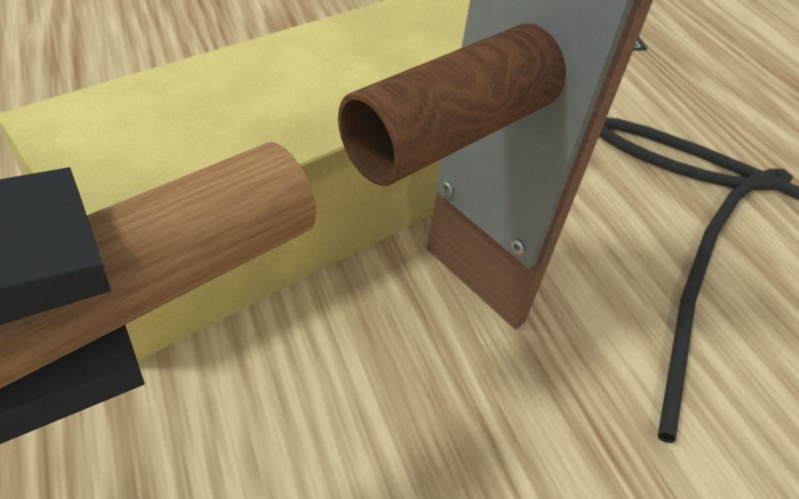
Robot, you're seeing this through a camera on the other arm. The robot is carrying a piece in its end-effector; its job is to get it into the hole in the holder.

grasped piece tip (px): (286, 187)
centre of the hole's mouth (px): (366, 141)
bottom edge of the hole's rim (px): (384, 180)
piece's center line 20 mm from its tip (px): (187, 233)
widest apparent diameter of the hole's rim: 86 px
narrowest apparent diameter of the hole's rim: 44 px
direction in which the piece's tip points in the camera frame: [0.73, -0.42, 0.54]
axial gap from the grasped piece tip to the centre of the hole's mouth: 24.1 mm
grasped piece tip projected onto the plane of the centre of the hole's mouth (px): (387, 140)
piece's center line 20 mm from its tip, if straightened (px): (185, 234)
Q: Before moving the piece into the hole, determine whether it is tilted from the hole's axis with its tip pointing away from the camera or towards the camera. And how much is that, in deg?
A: 4 degrees away
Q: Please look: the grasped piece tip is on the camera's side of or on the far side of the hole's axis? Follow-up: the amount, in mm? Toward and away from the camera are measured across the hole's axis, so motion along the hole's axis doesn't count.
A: 7.5 mm to the camera's side
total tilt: 4 degrees
